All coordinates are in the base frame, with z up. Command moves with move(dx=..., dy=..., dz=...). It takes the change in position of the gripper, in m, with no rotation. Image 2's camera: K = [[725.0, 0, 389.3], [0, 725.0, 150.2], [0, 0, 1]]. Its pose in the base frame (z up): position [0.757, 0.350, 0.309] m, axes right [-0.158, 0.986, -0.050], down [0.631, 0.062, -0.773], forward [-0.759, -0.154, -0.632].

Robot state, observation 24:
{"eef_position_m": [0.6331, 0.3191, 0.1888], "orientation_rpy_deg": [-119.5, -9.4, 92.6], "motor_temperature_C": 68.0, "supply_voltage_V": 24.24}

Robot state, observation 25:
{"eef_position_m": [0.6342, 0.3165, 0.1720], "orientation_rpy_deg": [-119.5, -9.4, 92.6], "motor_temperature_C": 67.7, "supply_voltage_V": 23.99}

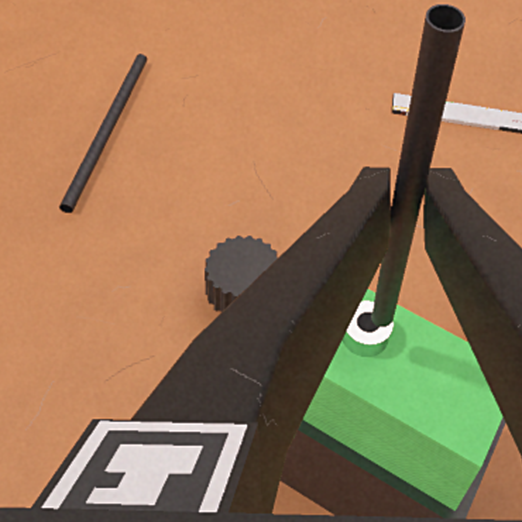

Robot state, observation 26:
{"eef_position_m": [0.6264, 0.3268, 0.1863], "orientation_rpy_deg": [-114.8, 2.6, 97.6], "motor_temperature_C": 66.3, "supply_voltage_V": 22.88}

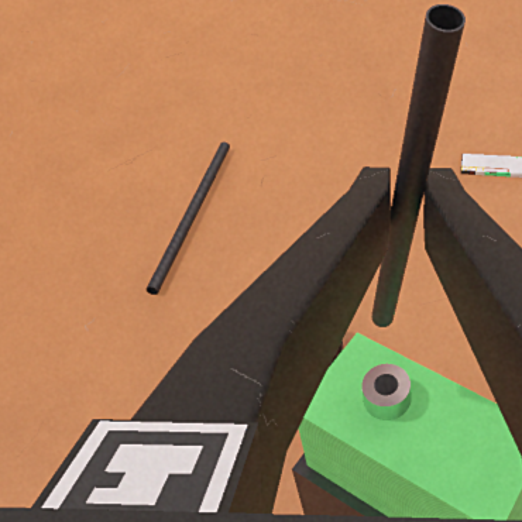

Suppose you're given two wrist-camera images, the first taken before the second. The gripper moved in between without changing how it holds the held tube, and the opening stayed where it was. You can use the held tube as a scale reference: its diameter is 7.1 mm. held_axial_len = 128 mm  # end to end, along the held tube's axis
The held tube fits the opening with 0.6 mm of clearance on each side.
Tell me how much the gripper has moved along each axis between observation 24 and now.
[-0.0067, 0.0077, -0.0025]

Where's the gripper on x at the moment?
0.6264 m

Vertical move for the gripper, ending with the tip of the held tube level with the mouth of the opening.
move(dx=0.0000, dy=0.0000, dz=-0.0276)
